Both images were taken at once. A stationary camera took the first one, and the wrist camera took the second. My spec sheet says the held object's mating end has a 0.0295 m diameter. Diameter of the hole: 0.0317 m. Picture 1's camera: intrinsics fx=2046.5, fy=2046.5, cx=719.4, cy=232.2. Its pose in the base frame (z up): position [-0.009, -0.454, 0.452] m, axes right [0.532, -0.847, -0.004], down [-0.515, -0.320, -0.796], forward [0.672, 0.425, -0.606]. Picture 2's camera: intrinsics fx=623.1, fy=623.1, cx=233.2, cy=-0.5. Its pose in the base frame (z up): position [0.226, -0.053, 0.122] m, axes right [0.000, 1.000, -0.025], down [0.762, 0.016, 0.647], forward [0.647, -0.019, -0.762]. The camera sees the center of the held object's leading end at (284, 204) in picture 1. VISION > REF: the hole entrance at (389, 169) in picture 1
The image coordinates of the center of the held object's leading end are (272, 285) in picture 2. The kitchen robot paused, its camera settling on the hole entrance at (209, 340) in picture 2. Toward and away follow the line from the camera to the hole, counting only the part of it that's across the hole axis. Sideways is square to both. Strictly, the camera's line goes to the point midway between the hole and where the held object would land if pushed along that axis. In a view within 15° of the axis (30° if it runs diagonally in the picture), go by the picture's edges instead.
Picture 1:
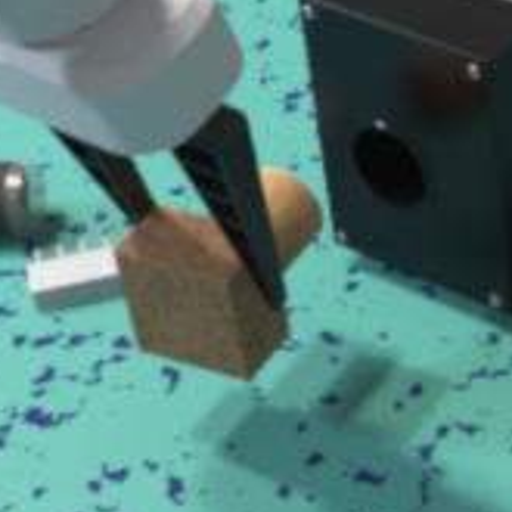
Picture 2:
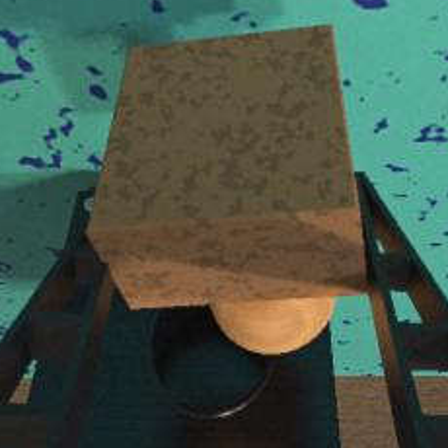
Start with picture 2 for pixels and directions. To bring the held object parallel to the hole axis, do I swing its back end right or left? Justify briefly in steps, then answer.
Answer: Leading end at (272, 285)
50 mm back along its center line: (234, 150)
If it were straight, that would be at (284, 155)
The difference has a component of 49.6 px left
At about 5.56 px/mm, that's 49.6 / 5.56 = 8.9 mm
Its back end leans asin(8.9 / 50) = 10° that way, so its leading end points right
Final answer: right
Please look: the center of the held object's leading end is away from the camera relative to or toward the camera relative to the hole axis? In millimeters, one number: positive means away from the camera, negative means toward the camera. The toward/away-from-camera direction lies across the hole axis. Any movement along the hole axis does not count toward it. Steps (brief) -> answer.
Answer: Picture 2: leading end at (272, 285), hole at (209, 340)
Picture 1: leading end at (284, 204), hole at (389, 169)
Let g be the gap along the axis, d the offset away from picture 2's camera, and s the offset to the right in picture 2
s ≈ 15.4 mm
In picture 2 it looks 9.9 mm out along the axis: 0.36 g + 0.93 d - 0.1 s = 9.9
In picture 1 it looks 34.0 mm out along the axis: 0.8 g + 0.42 d + 0.42 s = 34.0
Solving: g = 35.1 mm, d = -1.3 mm
Final answer: -1.3
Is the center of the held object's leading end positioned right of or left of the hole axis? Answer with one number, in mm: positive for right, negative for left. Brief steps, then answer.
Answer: Leading end at (272, 285), hole at (209, 340)
Gap along the axis ≈ 34.8 mm
Pushed straight in, it lands at (267, 346)
Its miss has a component of 57.6 px right
Scale that way ≈ 3.74 px/mm
Offset = 57.6 / 3.74 = 15.4 mm
Final answer: 15.4
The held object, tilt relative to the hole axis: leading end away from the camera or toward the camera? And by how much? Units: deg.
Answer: toward, 2°
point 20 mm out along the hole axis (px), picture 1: (350, 199)
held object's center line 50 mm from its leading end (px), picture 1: (199, 298)
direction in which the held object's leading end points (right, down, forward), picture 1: [0.37, -0.59, 0.72]
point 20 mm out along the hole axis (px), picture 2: (207, 308)
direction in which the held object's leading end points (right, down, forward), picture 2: [0.18, 0.77, 0.61]
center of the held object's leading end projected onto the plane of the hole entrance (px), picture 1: (353, 152)
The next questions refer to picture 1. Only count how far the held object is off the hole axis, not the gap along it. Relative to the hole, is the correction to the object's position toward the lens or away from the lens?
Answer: Toward the lens
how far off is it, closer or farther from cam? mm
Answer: farther, 10.3 mm
